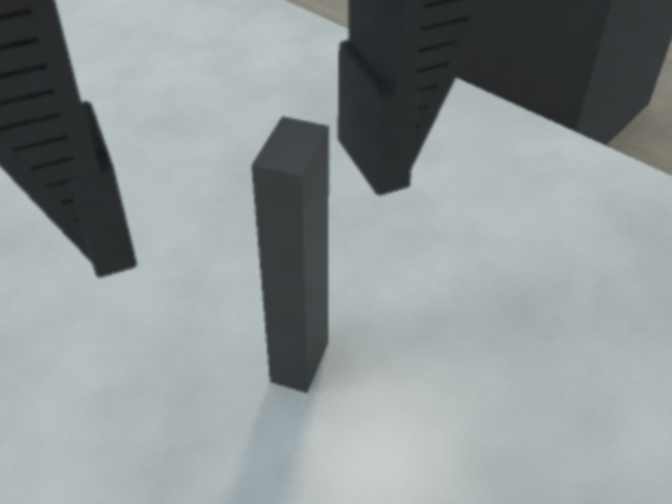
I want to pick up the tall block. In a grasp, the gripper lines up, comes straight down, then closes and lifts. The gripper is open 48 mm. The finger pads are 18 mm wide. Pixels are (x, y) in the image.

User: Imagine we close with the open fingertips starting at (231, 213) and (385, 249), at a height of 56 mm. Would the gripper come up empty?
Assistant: No.
